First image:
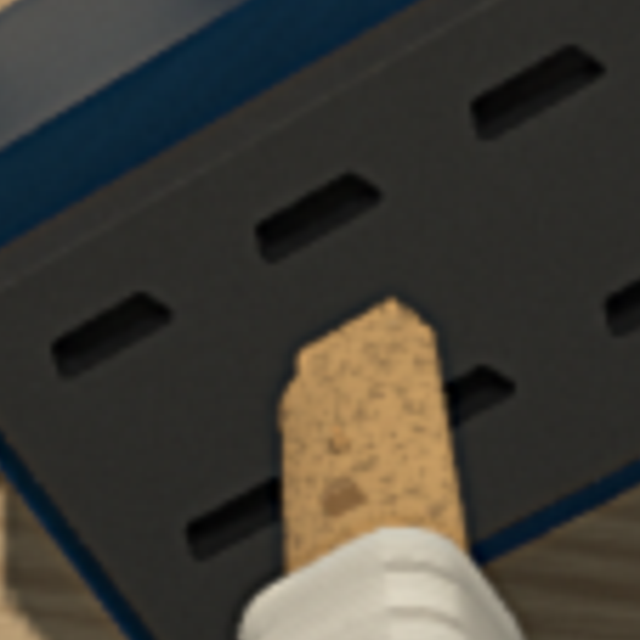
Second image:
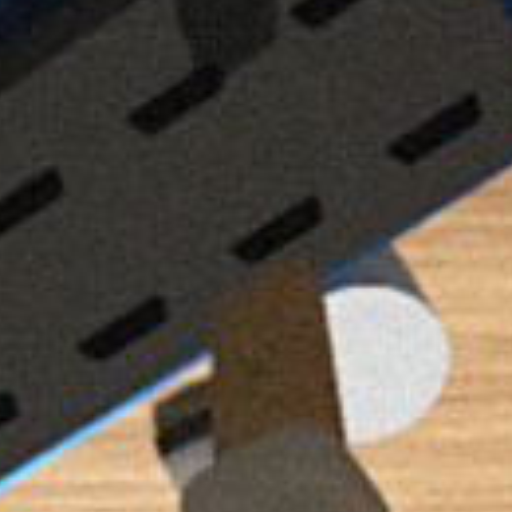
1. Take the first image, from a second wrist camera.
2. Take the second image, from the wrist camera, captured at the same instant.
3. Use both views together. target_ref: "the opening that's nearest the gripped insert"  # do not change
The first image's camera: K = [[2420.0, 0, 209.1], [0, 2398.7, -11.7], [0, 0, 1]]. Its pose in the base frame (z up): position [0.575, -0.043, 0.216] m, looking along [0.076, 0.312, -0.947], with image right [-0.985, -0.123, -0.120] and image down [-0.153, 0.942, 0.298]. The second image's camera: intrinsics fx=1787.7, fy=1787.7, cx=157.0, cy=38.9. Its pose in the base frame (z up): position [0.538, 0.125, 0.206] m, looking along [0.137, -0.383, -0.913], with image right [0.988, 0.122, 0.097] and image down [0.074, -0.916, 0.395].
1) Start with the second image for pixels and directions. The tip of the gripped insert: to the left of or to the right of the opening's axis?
left
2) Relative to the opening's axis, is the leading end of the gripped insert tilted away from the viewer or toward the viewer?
away
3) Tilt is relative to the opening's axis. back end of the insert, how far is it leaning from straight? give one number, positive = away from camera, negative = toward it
-5°
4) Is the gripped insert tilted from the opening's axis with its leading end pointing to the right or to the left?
right
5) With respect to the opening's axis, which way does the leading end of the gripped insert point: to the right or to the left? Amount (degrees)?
5° right
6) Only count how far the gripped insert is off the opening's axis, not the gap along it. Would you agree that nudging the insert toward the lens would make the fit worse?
Yes
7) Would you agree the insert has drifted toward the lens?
Yes
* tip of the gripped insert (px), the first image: (353, 337)
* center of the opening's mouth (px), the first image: (314, 215)
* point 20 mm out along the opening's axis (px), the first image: (292, 323)
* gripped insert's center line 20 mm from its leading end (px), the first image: (367, 484)
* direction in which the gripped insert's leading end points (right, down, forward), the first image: [0.01, -0.35, 0.94]
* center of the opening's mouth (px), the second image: (279, 232)
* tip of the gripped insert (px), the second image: (263, 286)
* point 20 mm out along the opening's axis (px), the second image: (311, 333)
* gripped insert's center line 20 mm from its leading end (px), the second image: (273, 395)
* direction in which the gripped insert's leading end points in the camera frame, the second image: [0.01, -0.35, 0.94]
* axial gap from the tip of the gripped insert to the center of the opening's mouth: 15.7 mm
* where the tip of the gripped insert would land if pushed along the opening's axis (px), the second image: (241, 210)
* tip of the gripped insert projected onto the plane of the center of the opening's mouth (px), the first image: (366, 252)
